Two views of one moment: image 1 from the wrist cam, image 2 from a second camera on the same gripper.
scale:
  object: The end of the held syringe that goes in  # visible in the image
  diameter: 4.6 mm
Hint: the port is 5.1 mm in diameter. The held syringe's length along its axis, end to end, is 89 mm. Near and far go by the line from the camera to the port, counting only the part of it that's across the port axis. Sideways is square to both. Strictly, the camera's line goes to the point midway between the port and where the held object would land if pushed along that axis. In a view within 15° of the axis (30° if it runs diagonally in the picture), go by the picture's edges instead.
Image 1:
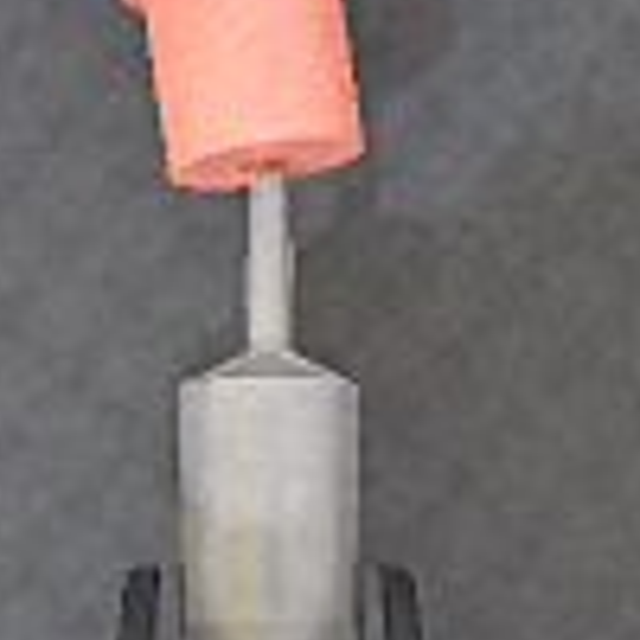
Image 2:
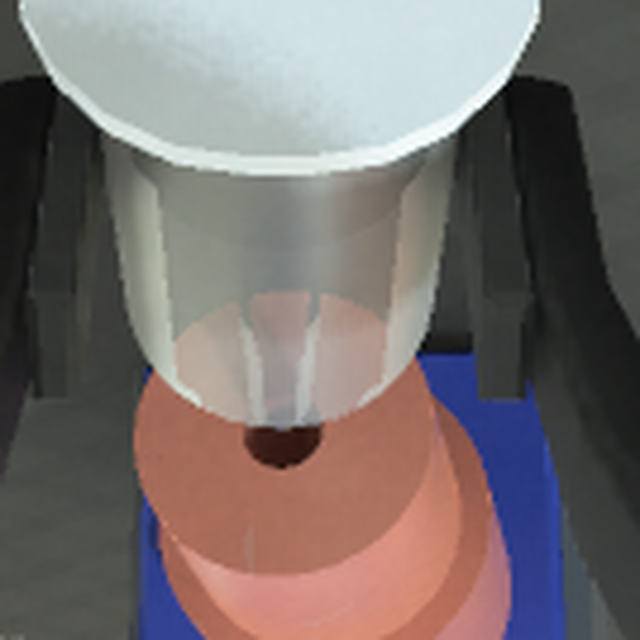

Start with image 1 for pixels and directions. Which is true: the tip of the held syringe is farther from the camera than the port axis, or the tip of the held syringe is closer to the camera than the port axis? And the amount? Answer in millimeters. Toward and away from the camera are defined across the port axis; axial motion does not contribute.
1.5 mm farther
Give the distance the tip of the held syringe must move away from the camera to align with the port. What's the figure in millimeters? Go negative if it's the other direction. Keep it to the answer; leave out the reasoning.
-1.5
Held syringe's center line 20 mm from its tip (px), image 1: [269, 382]
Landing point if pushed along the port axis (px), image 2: [282, 407]
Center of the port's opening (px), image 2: [282, 429]
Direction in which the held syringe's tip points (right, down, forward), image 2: [0.00, 0.42, 0.91]
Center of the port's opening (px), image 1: [267, 163]
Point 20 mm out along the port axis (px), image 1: [299, 368]
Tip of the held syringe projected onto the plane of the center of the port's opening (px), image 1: [267, 166]
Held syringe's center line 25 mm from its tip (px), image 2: [279, 249]
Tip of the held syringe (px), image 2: [279, 401]
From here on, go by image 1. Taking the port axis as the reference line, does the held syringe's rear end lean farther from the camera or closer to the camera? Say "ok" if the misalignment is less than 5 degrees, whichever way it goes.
ok
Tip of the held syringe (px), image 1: [269, 177]
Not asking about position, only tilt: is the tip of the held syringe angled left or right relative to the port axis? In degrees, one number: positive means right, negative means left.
8.8
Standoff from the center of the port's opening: 1.1 mm
